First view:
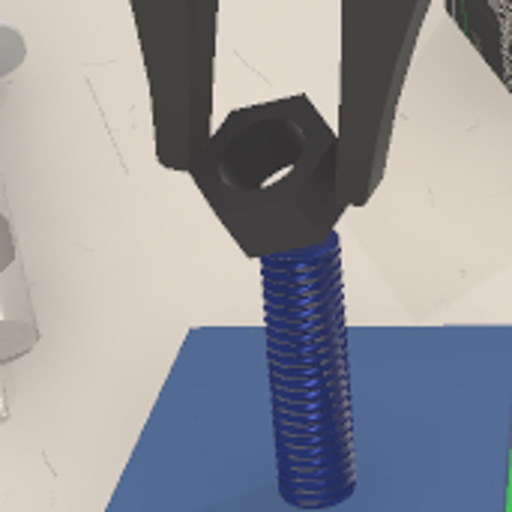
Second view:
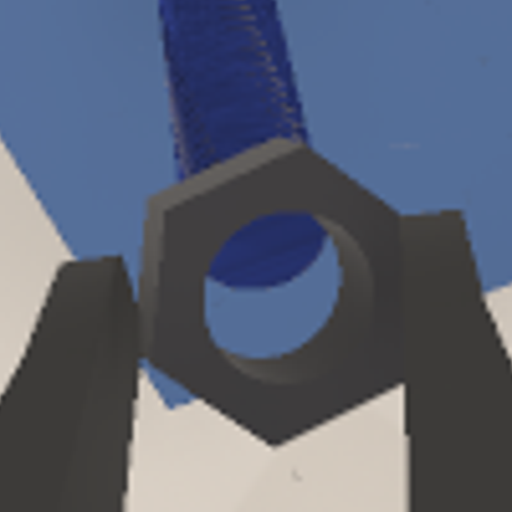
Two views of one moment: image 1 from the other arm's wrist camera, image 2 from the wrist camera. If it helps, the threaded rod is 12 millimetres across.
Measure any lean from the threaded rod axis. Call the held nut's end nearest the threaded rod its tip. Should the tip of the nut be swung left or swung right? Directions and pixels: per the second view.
It should be swung right.
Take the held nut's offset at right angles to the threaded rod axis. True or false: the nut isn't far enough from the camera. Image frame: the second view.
True
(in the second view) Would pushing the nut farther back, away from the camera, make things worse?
No
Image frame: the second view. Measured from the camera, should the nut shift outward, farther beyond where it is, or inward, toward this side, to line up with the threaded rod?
Outward
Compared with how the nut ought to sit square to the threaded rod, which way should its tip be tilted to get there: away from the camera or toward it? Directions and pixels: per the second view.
Toward it
